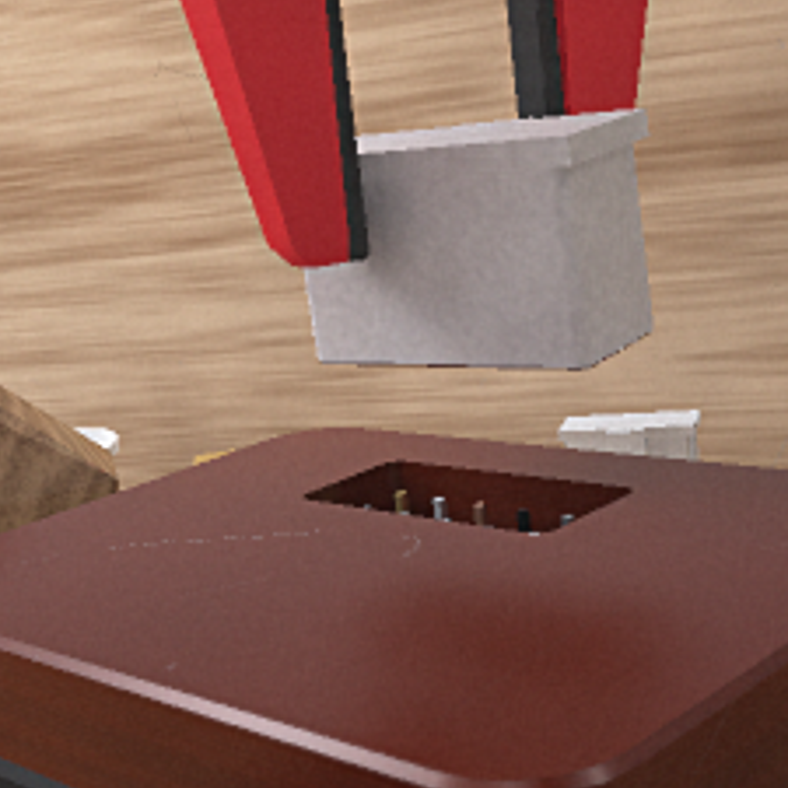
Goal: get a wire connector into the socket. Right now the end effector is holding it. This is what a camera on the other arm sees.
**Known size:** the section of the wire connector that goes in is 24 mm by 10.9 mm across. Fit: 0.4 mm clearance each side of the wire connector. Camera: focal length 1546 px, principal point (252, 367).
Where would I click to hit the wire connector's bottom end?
(480, 348)
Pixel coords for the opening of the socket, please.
(460, 493)
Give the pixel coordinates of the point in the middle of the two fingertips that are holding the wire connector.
(452, 241)
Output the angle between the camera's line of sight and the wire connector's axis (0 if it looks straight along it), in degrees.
77 degrees
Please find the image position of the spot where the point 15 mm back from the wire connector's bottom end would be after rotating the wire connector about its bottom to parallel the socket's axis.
(457, 150)
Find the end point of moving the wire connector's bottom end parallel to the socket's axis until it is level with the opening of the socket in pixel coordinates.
(496, 488)
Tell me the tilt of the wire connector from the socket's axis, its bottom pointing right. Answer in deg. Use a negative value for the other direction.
1
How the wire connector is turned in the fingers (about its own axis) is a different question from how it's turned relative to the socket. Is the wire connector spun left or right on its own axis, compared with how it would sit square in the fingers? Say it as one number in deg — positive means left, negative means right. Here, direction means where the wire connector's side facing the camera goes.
-28
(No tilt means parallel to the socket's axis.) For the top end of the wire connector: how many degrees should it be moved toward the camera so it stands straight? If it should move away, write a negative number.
-3°
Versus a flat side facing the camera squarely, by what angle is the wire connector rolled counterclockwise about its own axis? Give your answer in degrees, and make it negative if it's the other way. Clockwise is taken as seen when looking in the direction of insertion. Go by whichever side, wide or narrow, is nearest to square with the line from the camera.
-34
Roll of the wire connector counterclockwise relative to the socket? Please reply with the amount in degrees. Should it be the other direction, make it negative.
7
